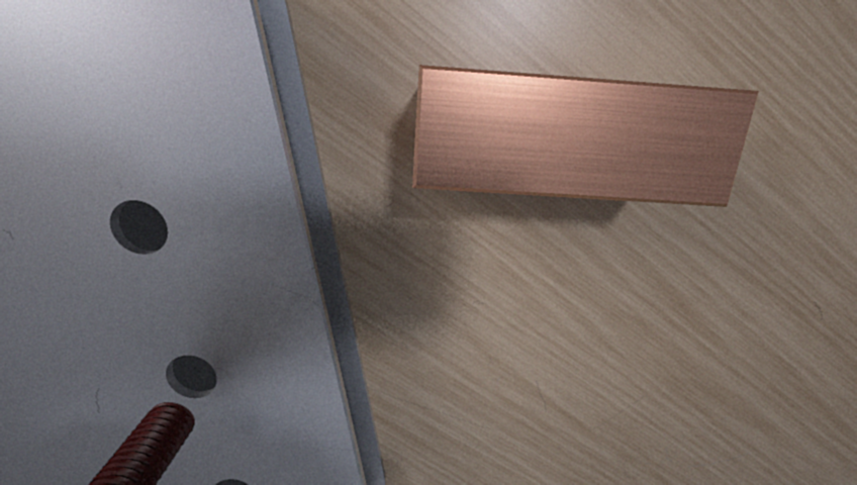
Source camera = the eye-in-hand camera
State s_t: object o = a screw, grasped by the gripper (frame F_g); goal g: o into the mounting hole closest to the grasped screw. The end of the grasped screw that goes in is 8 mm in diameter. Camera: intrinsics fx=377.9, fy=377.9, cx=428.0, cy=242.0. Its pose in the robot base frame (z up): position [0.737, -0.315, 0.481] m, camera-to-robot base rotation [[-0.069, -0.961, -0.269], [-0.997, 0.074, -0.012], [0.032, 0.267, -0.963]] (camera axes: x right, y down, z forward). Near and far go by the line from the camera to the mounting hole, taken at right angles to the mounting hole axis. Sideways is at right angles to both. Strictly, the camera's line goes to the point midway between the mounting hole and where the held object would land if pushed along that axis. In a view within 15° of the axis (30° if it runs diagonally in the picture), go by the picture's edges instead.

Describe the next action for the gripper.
Swing the screw's back end 4.1 deg left, pivoting on its leading end. Move the screw 2 mm left and 3 mm toward the camera. Then push it straight in.
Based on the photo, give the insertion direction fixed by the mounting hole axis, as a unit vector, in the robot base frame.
[0.00, 0.00, -1.00]
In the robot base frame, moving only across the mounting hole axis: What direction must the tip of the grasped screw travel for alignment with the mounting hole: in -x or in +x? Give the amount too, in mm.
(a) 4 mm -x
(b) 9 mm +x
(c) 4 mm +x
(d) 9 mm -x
c
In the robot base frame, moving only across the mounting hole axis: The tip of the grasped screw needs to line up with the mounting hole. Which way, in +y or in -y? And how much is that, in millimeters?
0 mm
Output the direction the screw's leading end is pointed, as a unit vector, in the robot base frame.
[0.07, 0.03, -1.00]
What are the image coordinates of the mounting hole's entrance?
[191, 377]
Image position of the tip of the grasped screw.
[172, 418]
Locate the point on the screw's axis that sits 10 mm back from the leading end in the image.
[134, 470]
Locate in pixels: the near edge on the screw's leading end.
[184, 405]
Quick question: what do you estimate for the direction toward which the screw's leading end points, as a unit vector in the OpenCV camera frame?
[-0.06, -0.34, 0.94]
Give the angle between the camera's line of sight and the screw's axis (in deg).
50.3
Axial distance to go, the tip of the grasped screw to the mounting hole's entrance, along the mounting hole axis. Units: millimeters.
7 mm
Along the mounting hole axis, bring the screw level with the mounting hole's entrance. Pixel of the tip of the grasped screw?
[194, 393]
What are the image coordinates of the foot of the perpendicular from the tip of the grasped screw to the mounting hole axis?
[169, 400]
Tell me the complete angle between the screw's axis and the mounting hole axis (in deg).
4.5
